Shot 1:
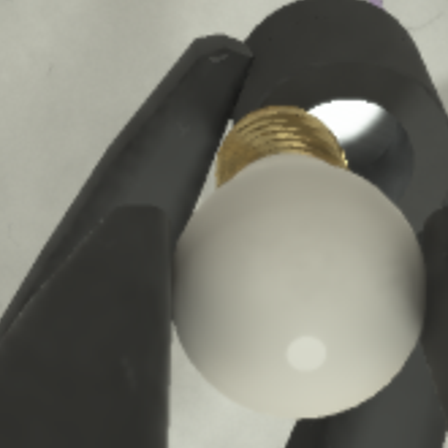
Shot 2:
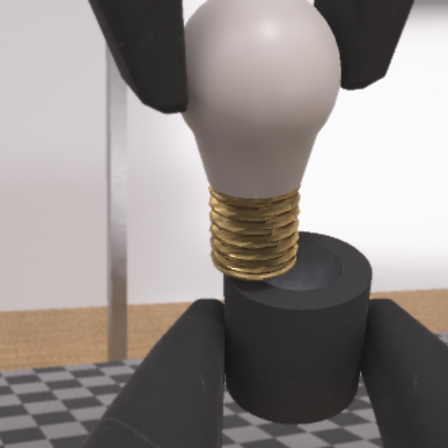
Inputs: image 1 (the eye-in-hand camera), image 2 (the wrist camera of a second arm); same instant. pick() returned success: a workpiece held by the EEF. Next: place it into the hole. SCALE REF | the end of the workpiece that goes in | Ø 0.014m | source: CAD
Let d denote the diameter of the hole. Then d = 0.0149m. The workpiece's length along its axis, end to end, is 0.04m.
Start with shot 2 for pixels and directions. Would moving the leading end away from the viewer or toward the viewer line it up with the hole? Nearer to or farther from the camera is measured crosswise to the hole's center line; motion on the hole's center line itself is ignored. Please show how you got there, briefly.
Shot 2: leading end at [253, 259], hole at [297, 265]
Shot 1: leading end at [279, 164], hole at [345, 164]
Let g be the gap along the axis, d the offset away from shot 2's camera, and s the offset to the right in shot 2
s ≈ -7.0 mm
In shot 2 it looks 0.6 mm out along the axis: 0.86 g + 0.52 d + 0.02 s = 0.6
In shot 1 it looks -1.7 mm out along the axis: 0.4 g - 0.71 d + 0.58 s = -1.7
Solving: g = 2.1 mm, d = -2.1 mm
=> away

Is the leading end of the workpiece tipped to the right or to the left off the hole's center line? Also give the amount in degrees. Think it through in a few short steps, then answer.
Leading end at [253, 259]
30 mm back along its center line: [256, 66]
If it were straight, that would be at [256, 66]
The difference has a component of 0.0 px to the right
At about 7.44 px/mm, that's 0.0 / 7.44 = 0.0 mm
Its rear end leans asin(0.0 / 30) = 0° that way
=> 0 deg

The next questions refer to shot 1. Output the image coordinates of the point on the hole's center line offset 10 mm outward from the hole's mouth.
[355, 202]

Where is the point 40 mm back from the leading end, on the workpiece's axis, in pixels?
[306, 353]

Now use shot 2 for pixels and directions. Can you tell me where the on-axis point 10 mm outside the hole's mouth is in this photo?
[300, 209]

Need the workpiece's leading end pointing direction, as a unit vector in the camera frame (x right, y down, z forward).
[0.00, 0.81, 0.59]

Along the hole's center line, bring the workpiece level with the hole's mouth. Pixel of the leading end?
[253, 270]

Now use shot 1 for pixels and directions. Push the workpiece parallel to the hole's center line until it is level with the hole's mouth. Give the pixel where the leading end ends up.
[278, 156]

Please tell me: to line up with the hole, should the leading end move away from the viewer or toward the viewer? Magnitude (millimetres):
away, 2.4 mm

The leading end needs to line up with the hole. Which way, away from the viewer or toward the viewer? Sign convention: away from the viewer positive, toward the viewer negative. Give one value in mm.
2.4
